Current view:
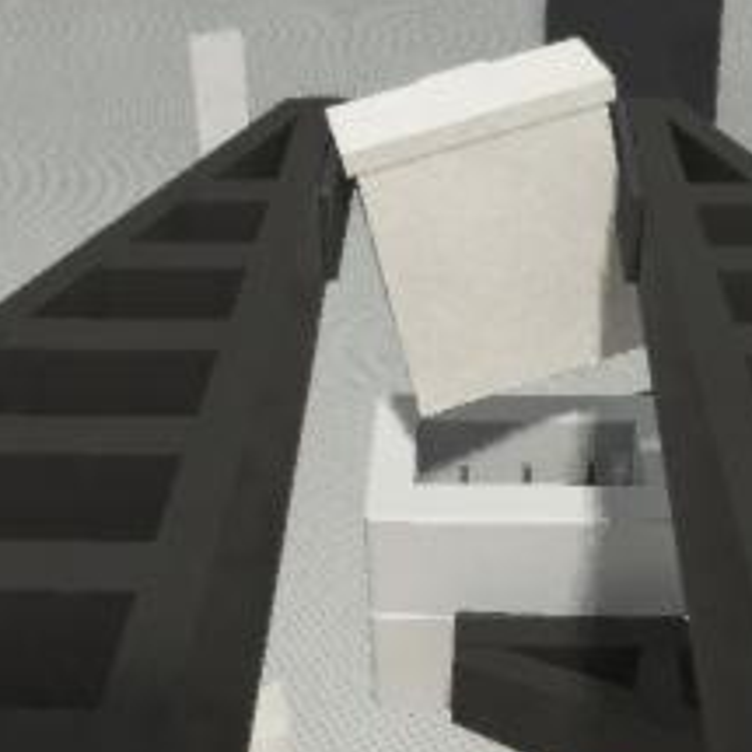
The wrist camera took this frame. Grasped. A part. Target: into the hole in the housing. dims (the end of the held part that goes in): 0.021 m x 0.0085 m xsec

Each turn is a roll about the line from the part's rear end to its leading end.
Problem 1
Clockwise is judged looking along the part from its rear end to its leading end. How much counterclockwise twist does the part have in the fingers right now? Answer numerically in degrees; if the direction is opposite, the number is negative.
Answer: 15
